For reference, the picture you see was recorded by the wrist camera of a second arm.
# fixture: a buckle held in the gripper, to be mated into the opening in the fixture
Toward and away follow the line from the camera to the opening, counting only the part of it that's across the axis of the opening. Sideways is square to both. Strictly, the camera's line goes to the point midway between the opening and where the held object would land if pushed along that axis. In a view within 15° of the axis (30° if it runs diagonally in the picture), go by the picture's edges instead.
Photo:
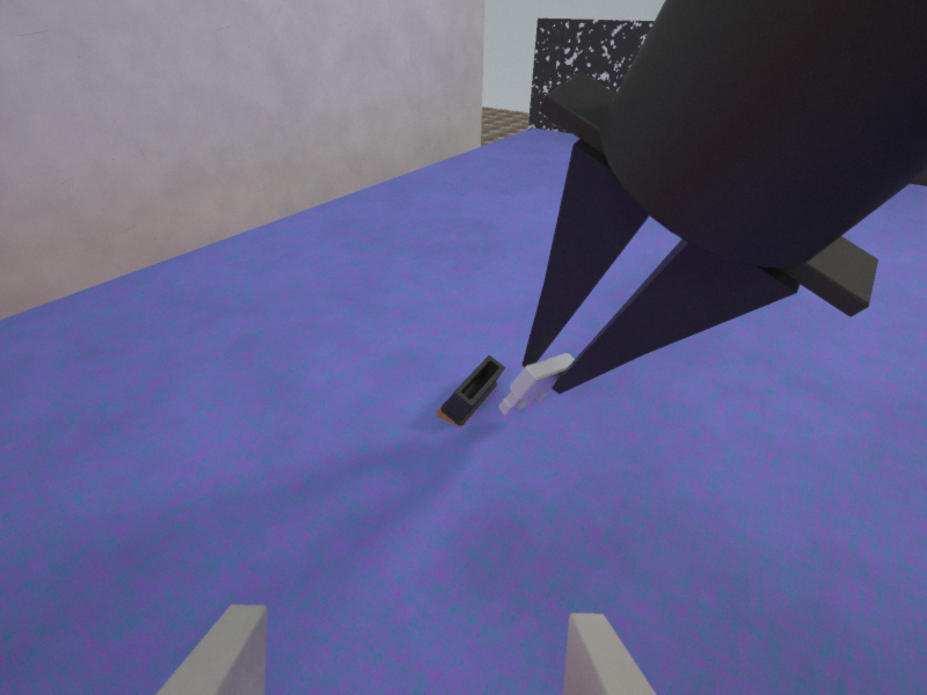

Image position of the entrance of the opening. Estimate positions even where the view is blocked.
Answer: (481, 379)
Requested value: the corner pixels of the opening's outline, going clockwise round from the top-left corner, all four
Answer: (490, 359), (500, 367), (470, 400), (460, 391)
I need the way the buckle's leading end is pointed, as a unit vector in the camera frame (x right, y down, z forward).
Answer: [-0.43, 0.66, 0.62]
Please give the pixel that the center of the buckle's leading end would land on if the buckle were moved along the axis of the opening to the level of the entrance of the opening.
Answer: (509, 415)
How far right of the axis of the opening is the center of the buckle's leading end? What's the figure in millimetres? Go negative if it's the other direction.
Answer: 26.8
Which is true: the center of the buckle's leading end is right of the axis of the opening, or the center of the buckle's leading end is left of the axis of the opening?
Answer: Right
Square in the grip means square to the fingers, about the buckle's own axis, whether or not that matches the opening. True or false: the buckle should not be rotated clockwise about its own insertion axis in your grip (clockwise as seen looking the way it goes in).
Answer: True
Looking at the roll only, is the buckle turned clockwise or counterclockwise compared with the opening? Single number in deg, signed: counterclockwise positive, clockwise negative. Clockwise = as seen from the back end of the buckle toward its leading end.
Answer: -21
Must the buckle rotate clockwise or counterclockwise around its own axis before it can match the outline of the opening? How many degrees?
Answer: 21 deg counterclockwise
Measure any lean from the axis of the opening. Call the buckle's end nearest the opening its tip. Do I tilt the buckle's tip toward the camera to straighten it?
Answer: No.
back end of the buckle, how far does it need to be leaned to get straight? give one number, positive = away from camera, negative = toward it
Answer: -8°
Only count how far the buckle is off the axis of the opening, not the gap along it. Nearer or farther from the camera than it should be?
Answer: nearer
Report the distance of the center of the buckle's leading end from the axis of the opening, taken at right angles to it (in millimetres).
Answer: 28.6
